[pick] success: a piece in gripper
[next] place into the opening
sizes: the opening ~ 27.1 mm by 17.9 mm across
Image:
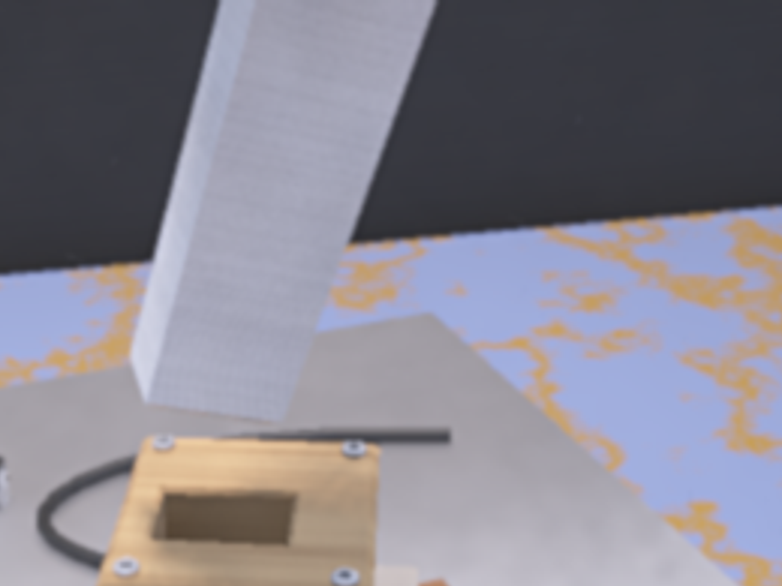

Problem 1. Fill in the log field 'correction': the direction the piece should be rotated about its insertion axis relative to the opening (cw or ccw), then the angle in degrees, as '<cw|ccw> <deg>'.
cw 19

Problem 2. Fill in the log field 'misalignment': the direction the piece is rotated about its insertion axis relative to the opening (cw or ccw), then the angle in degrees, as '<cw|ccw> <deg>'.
ccw 19

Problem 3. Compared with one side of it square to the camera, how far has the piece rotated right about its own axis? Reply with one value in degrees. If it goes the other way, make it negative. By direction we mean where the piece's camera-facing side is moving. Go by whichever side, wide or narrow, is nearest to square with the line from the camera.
20

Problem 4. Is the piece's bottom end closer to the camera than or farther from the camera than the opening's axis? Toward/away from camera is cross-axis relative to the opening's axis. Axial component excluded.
farther

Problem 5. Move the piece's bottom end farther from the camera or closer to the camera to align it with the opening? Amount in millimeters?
4.8 mm closer

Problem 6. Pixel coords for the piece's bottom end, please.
(203, 394)

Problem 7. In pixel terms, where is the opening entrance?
(223, 514)

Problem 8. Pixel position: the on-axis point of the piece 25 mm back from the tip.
(242, 267)

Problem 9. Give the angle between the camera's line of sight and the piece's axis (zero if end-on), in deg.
64

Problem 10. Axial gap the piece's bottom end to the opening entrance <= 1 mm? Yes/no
no

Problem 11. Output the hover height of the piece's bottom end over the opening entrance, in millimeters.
23.7

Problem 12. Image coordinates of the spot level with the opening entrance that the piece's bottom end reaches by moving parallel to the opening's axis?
(206, 502)

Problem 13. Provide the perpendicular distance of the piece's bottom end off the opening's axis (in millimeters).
5.8
